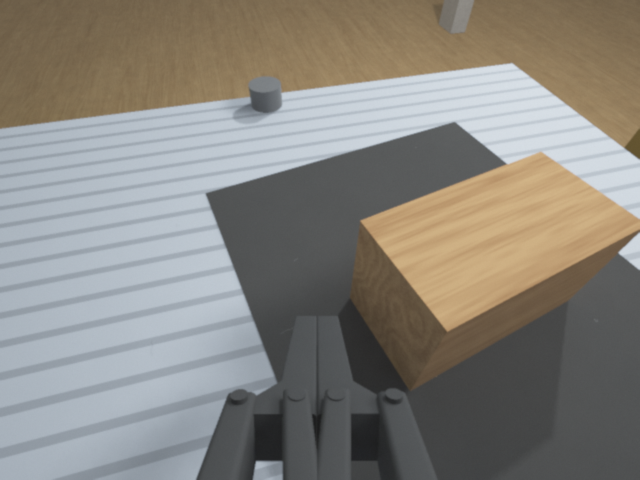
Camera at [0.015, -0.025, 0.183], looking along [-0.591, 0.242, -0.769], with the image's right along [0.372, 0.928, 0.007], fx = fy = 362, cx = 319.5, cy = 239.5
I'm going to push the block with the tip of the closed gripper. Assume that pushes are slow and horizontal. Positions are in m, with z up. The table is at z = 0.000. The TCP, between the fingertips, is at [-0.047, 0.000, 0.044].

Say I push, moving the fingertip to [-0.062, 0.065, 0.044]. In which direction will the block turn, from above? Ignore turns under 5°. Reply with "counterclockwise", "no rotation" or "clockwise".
clockwise

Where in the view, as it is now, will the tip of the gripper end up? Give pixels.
[432, 257]

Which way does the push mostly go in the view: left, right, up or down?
right

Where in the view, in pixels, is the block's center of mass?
[478, 266]

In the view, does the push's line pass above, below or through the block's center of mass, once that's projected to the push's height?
Above it
